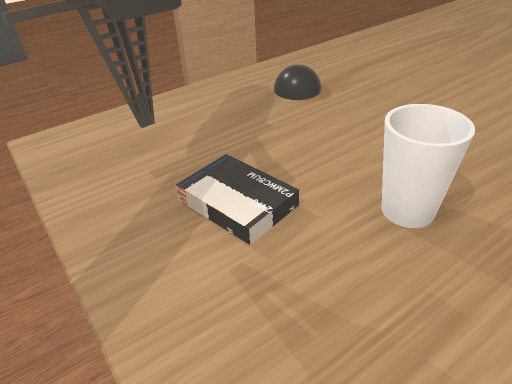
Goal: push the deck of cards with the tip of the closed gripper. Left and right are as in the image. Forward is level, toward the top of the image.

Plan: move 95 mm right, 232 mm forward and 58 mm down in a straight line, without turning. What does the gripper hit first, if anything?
Nothing
